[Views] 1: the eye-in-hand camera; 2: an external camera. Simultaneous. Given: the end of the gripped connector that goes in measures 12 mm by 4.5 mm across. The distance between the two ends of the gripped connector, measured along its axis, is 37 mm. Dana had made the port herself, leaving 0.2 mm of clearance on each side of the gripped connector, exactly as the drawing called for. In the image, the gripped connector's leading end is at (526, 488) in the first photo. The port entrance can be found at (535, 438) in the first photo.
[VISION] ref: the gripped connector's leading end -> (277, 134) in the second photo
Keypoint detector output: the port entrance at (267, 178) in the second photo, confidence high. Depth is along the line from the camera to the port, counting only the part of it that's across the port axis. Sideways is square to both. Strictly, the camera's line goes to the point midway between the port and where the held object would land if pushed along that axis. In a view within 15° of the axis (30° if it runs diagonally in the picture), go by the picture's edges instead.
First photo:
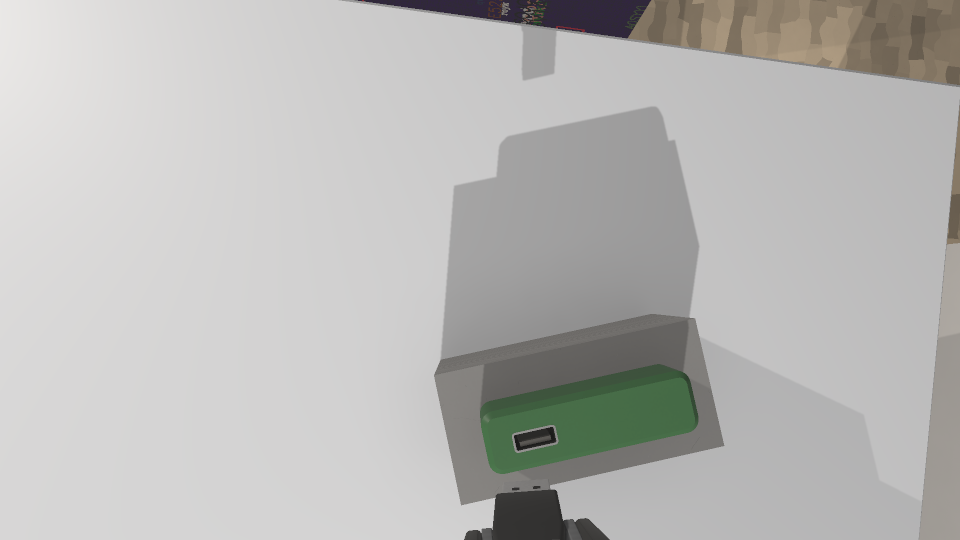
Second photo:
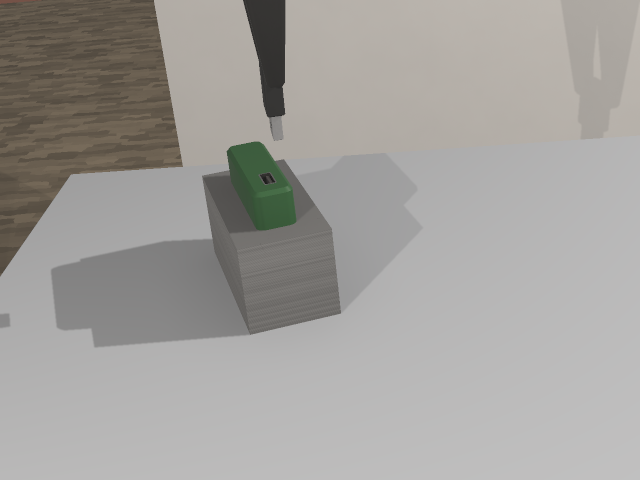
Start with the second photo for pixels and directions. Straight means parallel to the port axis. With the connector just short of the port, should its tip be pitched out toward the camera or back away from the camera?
Out toward the camera
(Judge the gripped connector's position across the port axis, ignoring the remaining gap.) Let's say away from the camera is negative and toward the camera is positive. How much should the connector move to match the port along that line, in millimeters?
-5 mm
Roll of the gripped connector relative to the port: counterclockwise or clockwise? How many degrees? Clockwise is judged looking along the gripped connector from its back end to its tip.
Clockwise, 7°
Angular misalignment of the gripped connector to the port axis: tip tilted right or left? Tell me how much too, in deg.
Left, 1°
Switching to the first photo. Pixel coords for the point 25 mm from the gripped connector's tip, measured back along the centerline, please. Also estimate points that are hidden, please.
(528, 531)
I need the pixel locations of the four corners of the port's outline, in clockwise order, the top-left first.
(513, 435), (553, 426), (556, 442), (516, 451)
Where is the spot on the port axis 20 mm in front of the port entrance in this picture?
(544, 458)
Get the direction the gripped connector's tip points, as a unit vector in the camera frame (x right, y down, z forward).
[0.06, 0.02, 1.00]
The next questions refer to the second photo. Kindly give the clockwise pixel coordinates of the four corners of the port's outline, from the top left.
(259, 174), (269, 172), (275, 182), (265, 184)
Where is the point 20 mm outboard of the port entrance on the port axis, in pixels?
(261, 138)
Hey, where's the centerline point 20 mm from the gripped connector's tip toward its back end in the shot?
(272, 93)
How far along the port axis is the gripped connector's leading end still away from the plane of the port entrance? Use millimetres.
23 mm
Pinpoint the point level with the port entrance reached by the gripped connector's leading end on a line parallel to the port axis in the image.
(283, 180)
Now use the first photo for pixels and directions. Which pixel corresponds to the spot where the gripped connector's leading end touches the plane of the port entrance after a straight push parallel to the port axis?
(518, 462)
